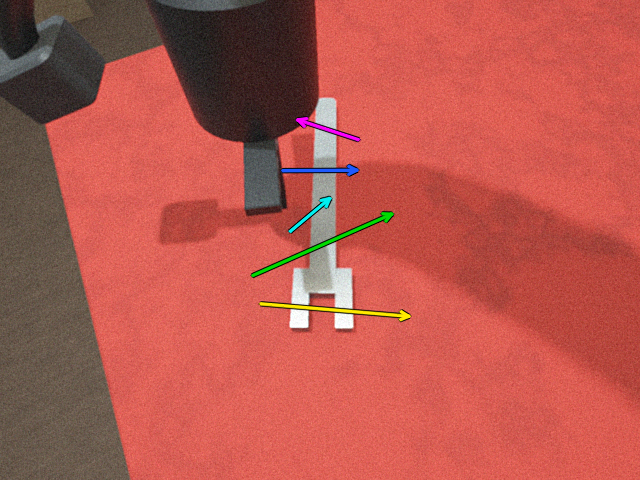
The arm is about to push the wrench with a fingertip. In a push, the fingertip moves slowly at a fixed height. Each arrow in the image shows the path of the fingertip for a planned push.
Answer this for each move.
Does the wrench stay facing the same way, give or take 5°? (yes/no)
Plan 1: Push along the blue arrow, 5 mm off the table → no
